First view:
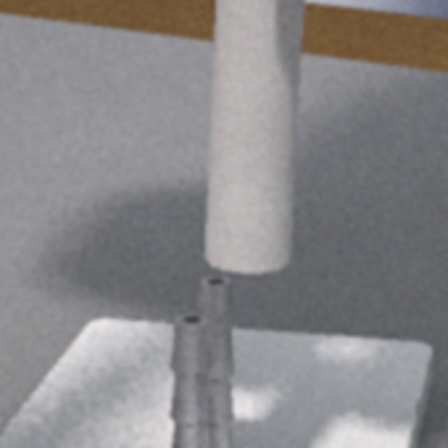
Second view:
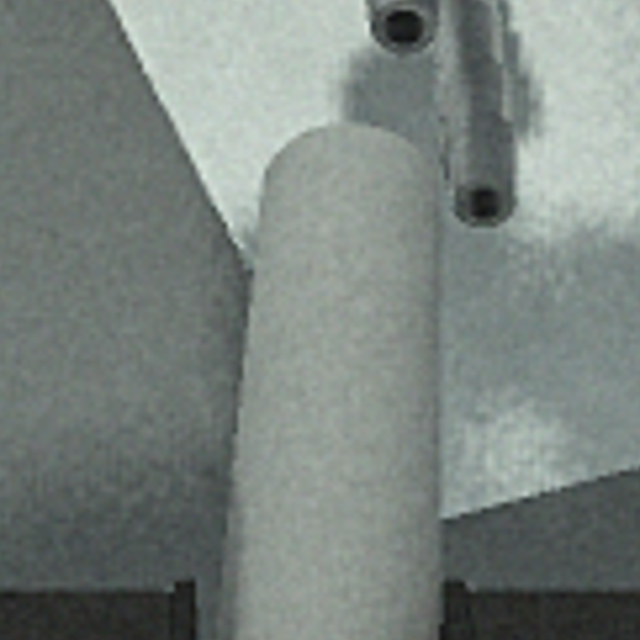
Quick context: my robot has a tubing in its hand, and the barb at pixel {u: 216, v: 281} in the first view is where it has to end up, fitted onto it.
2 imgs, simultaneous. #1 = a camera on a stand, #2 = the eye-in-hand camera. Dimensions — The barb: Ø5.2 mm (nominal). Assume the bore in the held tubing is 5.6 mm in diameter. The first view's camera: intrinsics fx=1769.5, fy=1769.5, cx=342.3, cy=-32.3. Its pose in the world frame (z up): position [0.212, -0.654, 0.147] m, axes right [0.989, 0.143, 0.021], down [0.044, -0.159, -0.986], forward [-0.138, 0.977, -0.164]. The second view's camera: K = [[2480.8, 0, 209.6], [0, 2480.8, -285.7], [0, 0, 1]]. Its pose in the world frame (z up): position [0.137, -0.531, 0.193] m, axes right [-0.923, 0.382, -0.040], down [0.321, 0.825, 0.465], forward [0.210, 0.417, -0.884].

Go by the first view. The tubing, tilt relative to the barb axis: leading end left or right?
left

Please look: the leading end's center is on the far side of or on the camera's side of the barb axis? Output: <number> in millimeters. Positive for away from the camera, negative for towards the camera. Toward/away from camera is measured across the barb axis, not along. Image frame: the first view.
-9.5

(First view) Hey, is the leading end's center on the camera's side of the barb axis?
yes
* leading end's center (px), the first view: [247, 259]
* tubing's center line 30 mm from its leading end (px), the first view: [258, 30]
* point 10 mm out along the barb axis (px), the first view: [216, 209]
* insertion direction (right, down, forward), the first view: [-0.02, 0.99, 0.16]
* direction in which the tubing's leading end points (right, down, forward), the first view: [-0.06, 0.98, 0.18]
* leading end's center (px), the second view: [351, 193]
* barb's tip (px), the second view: [483, 203]
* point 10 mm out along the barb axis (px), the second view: [493, 309]
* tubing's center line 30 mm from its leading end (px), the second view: [331, 574]
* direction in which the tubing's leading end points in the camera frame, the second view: [0.08, -0.46, 0.88]
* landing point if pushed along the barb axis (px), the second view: [350, 129]
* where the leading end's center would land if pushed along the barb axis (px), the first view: [246, 306]

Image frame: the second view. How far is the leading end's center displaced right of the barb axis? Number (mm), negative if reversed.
-8.2

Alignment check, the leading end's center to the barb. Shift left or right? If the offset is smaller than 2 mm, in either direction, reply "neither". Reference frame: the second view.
right
